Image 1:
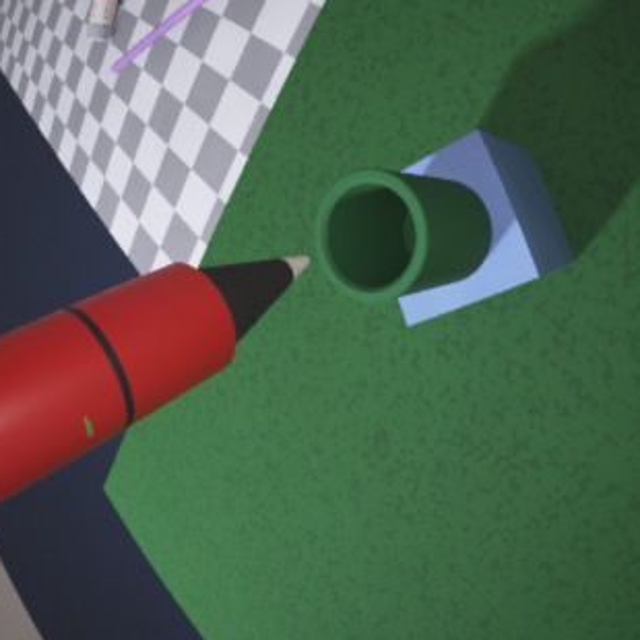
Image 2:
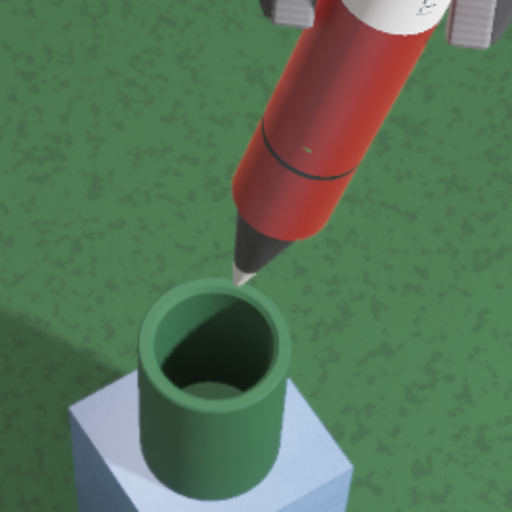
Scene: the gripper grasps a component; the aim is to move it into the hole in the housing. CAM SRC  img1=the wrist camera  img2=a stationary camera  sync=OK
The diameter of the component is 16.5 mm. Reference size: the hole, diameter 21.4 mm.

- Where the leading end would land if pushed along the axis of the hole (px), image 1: (368, 253)
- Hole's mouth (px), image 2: (214, 343)
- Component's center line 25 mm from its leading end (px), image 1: (197, 316)
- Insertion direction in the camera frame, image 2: [-0.01, 0.39, 0.92]
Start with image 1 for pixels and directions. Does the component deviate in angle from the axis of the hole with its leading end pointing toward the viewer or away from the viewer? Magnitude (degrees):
1° toward
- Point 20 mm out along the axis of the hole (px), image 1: (303, 239)
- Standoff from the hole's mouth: 19.9 mm
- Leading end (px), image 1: (306, 260)
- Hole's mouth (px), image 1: (366, 235)
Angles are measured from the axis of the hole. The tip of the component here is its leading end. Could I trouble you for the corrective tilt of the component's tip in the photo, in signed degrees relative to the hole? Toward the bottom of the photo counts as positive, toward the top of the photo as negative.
+14°
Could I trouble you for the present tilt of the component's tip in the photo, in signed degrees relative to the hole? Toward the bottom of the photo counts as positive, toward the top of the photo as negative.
-14°
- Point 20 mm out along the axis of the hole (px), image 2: (216, 286)
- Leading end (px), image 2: (237, 281)
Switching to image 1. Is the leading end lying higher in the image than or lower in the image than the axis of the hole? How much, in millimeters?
3.6 mm lower
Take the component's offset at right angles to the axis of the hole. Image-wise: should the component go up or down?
Up
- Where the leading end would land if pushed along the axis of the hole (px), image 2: (233, 338)
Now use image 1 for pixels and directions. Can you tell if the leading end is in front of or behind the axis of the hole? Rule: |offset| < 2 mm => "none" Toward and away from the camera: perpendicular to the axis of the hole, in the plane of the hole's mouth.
none
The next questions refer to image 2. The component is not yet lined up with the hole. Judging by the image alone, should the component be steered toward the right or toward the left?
Toward the left
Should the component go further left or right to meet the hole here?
left
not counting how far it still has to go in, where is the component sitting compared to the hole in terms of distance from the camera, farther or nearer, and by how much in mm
farther, 1.1 mm
